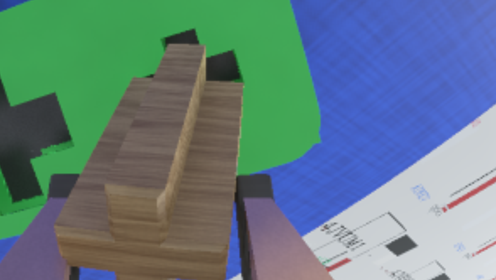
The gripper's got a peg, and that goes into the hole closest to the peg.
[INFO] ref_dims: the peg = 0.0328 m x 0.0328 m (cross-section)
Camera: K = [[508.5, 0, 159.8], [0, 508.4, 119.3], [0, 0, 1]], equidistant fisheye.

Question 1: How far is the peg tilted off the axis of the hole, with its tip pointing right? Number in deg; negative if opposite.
6.2
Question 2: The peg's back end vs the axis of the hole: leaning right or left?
left
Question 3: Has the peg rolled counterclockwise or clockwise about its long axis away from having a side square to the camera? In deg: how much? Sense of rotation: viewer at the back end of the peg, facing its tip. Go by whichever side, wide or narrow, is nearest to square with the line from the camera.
counterclockwise, 15.0°
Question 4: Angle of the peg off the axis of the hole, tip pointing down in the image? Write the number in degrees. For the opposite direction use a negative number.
-17.1
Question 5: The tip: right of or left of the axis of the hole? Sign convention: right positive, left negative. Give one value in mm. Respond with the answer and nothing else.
-0.8
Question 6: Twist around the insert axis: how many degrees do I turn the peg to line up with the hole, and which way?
18.2°, counterclockwise
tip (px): (188,94)
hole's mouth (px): (192,80)
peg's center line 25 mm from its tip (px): (175,136)
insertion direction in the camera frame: [0.08, -0.21, 0.97]
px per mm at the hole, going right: 2.8
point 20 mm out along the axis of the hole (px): (191,88)
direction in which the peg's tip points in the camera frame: [0.18, -0.49, 0.86]
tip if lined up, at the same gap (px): (190,93)
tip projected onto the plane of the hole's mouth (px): (189,81)
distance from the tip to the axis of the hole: 0.9 mm
